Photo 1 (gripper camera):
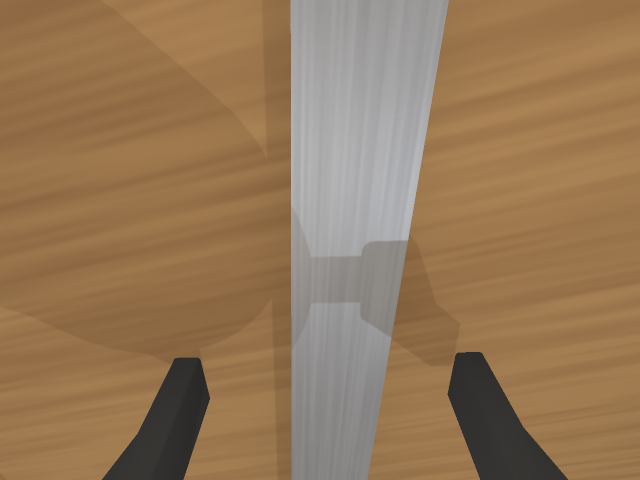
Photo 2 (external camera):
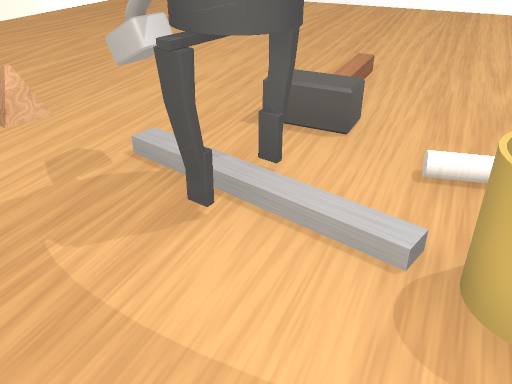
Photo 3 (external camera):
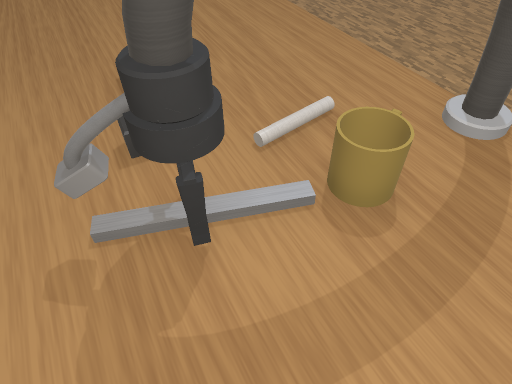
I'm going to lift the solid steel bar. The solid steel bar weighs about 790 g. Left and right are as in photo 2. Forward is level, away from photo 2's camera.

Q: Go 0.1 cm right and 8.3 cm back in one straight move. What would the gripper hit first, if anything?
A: The solid steel bar
